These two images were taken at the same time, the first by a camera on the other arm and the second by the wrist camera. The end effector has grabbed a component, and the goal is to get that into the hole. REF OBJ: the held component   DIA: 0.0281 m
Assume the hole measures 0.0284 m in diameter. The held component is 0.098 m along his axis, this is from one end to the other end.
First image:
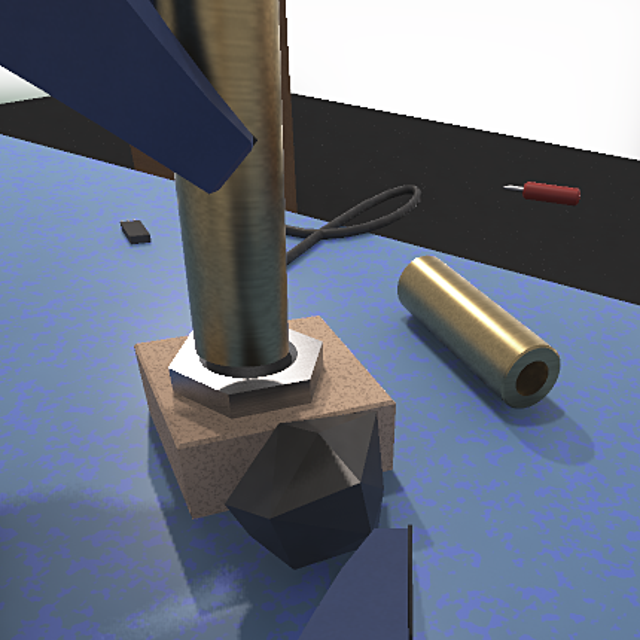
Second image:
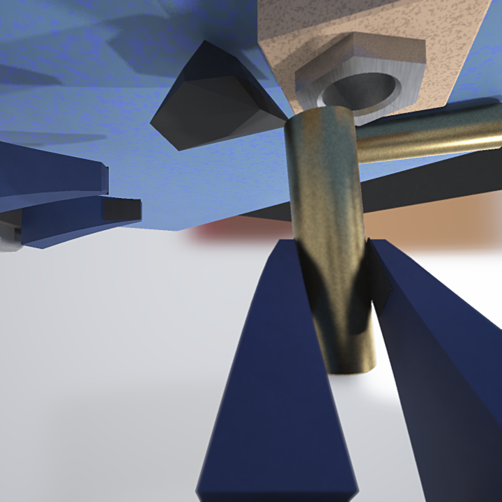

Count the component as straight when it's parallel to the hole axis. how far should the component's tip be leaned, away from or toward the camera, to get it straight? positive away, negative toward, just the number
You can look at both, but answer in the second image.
+3°

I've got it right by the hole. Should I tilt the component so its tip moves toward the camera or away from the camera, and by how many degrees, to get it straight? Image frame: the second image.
Tip away from the camera, 3°

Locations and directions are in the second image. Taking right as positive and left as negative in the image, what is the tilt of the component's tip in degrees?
-4°

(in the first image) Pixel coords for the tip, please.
(242, 348)

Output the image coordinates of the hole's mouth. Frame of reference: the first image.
(248, 354)

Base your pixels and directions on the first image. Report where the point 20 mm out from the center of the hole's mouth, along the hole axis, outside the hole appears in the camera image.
(241, 294)

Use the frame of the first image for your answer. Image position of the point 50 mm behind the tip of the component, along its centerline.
(228, 161)

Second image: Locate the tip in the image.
(317, 123)

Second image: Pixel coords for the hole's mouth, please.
(357, 97)

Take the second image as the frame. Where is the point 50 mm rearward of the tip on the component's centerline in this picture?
(329, 244)

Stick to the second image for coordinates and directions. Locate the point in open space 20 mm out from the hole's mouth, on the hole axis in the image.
(358, 145)

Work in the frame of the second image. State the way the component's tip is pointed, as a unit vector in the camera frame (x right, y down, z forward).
[-0.08, -1.00, 0.03]

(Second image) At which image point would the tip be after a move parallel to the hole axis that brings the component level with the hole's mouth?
(317, 98)

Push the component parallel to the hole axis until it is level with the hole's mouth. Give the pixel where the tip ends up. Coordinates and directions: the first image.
(246, 378)

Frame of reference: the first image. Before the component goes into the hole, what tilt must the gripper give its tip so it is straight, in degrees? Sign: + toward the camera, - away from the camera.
-5°

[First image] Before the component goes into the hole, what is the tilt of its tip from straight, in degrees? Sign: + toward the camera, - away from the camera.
+5°
